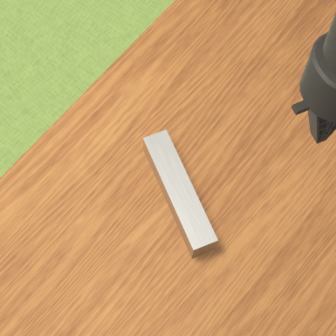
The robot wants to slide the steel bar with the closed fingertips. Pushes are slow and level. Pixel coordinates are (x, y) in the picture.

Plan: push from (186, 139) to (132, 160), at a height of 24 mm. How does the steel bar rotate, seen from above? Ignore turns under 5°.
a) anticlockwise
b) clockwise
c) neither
a
